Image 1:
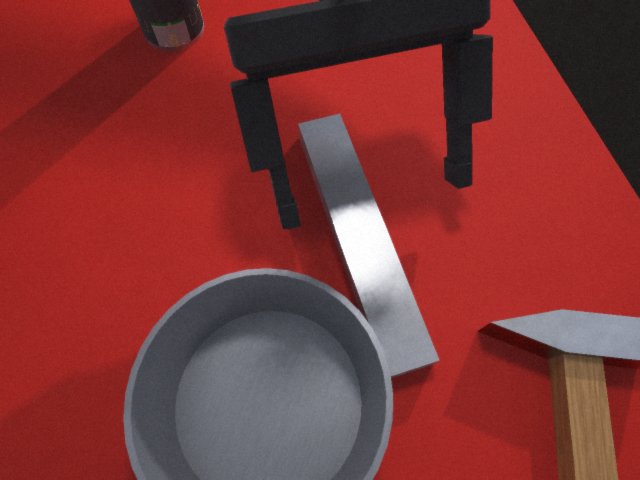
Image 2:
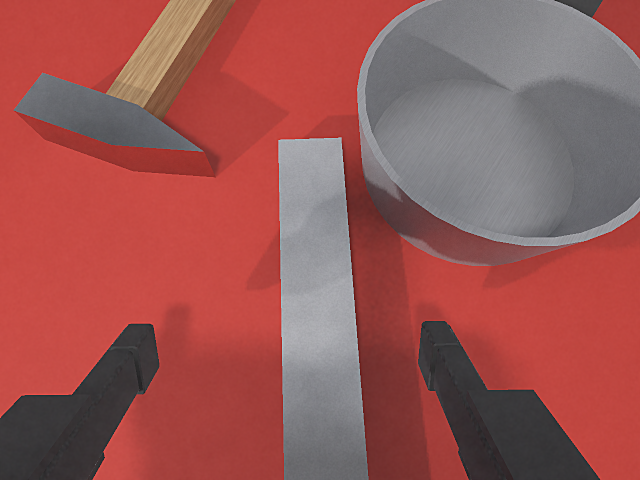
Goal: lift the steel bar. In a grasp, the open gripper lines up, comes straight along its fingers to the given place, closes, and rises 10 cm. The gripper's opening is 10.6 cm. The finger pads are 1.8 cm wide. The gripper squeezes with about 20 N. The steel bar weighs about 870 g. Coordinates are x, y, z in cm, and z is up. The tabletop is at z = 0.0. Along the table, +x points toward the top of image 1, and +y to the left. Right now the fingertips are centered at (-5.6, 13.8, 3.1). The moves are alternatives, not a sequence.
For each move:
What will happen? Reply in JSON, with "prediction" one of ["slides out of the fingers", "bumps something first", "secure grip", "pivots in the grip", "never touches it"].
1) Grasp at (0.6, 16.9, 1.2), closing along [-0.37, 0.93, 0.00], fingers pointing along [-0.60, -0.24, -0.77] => {"prediction": "pivots in the grip"}
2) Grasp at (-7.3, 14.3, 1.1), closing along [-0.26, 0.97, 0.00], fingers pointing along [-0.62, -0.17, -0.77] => {"prediction": "secure grip"}
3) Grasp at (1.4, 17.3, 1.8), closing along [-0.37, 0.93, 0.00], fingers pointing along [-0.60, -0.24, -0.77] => {"prediction": "pivots in the grip"}
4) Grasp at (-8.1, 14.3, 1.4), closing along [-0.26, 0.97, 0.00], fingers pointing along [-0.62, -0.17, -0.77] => {"prediction": "secure grip"}
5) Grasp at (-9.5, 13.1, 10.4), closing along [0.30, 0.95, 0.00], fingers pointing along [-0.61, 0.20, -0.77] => {"prediction": "never touches it"}
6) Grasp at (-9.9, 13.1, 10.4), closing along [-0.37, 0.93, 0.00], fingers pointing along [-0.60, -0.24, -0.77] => {"prediction": "never touches it"}
